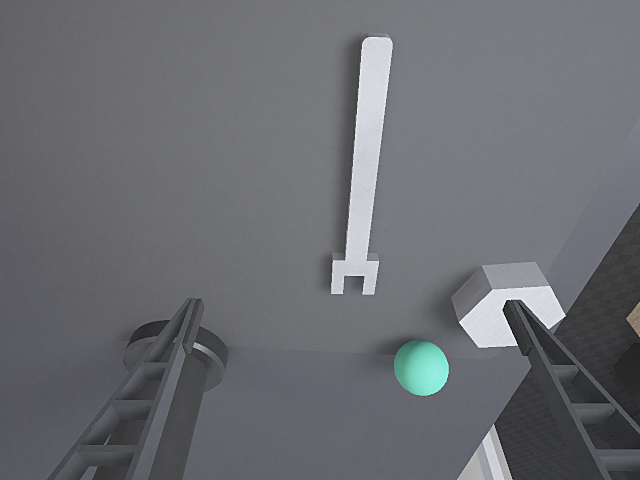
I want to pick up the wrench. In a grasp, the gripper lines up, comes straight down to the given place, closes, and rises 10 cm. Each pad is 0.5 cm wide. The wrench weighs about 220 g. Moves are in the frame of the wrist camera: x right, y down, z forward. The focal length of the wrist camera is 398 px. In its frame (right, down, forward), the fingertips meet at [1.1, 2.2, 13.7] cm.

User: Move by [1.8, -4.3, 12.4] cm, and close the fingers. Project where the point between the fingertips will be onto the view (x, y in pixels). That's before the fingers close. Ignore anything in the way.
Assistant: [364, 207]

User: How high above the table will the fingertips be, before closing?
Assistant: 0.6 cm

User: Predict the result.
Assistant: It's held firmly, and lifts cleanly.
